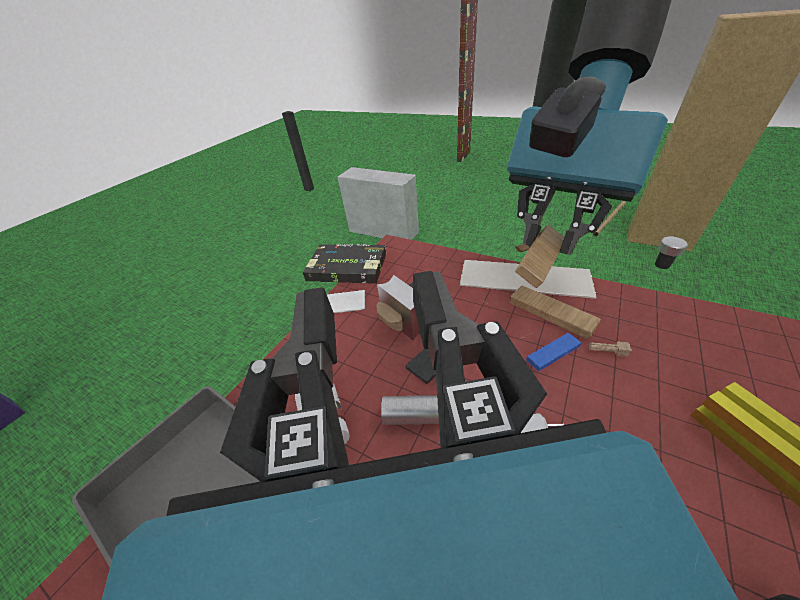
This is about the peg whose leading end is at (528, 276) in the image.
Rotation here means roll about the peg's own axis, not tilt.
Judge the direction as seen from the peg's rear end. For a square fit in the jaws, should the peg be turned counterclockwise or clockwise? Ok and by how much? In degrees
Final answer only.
28° clockwise
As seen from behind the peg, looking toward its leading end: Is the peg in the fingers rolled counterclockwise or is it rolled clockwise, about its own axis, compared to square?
Counterclockwise
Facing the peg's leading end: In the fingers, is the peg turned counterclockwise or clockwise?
Clockwise
